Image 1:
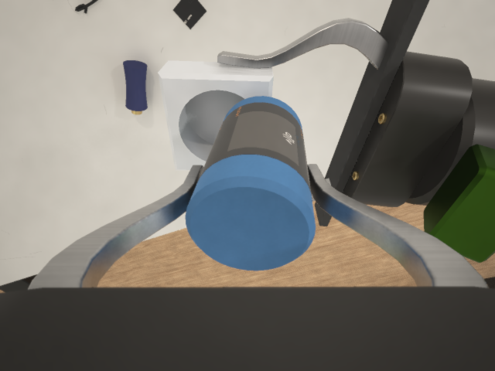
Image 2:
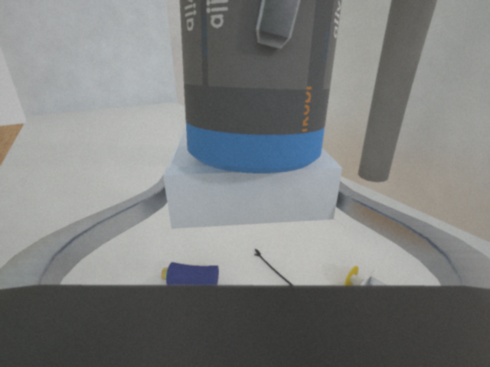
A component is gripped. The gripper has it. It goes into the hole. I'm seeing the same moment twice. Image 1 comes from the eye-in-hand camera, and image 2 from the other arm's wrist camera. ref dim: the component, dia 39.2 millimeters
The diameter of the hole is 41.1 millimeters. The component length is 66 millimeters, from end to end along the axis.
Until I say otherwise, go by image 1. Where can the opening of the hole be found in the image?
(220, 130)
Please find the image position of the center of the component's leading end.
(261, 134)
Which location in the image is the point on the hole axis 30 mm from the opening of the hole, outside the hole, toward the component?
(213, 166)
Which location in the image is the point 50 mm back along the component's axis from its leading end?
(253, 199)
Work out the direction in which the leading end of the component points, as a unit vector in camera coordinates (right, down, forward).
[0.09, -0.59, 0.81]
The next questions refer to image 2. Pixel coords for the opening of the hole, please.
(247, 139)
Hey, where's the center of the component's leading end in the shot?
(253, 153)
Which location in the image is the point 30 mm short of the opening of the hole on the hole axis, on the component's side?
(246, 51)
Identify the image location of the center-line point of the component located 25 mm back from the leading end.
(257, 64)
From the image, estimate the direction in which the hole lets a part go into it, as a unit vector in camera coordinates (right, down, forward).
[0.00, 0.90, 0.44]
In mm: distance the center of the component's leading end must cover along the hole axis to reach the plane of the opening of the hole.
2 mm
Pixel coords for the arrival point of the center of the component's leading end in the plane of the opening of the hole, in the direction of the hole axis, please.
(253, 160)
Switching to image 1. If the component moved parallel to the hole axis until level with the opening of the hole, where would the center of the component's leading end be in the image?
(261, 131)
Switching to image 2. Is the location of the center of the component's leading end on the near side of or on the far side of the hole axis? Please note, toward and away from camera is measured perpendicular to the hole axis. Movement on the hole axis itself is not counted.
near side
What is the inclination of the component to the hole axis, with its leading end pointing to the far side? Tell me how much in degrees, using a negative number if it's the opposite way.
-5
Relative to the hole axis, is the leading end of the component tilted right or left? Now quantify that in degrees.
left, 2°
